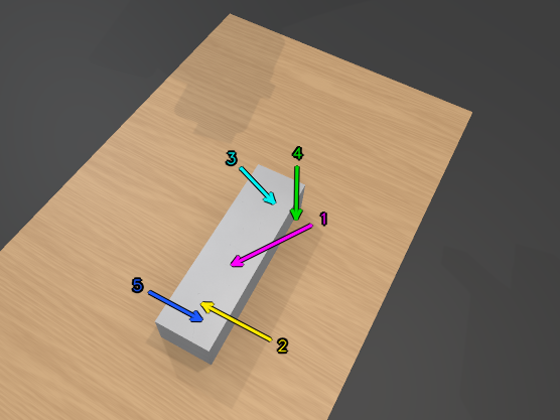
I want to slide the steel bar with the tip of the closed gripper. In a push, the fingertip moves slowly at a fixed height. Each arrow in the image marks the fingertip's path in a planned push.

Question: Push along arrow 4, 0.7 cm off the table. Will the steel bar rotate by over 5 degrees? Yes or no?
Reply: Yes

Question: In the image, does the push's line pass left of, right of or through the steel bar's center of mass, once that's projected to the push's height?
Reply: Right of it

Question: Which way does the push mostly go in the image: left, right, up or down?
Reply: down

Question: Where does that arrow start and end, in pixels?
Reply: From [297, 167] to [296, 218]
